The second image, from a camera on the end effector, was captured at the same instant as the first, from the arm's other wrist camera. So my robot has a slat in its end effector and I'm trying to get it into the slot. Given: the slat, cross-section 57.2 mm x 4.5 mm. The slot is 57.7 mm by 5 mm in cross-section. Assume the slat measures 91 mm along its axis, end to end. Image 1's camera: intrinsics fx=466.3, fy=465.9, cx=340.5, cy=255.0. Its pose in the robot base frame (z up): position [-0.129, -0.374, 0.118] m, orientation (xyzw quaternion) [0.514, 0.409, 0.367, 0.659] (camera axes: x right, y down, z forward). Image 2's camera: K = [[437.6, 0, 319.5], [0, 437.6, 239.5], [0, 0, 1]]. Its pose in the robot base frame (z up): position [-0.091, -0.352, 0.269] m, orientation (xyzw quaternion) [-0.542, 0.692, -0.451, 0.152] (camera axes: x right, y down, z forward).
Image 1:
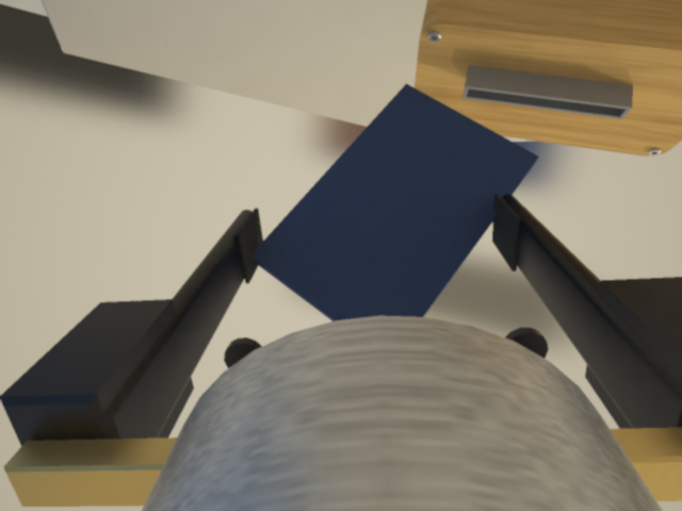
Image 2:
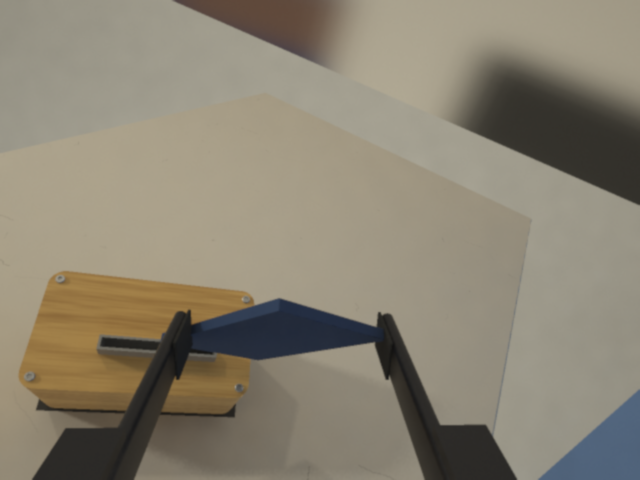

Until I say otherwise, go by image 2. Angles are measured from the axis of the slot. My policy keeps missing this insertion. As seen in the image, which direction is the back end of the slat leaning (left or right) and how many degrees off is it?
Right, 25 degrees
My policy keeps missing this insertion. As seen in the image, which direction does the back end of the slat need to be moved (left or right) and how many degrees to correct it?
Left, 25 degrees
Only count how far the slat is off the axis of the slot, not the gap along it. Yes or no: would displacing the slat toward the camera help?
No
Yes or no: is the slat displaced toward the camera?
Yes
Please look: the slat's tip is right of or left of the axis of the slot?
Right
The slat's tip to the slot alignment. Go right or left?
Left
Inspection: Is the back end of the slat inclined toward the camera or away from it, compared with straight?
The back end is inclined 5° toward the camera.
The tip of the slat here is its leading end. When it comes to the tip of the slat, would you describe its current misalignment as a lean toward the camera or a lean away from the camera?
Away
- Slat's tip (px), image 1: (468, 122)
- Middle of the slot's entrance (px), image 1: (543, 102)
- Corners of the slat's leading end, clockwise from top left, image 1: (406, 83), (539, 156), (535, 163), (405, 91)
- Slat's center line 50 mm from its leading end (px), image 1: (391, 216)
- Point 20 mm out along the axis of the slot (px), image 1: (538, 148)
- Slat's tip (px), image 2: (213, 347)
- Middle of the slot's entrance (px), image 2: (159, 346)
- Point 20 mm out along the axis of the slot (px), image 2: (160, 335)
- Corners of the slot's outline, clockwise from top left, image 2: (102, 337), (215, 346), (214, 355), (99, 346)
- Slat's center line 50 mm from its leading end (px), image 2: (272, 335)
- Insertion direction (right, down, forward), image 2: [-0.31, 0.48, 0.82]
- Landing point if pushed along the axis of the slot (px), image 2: (210, 355)
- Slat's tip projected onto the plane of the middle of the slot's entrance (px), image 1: (474, 89)
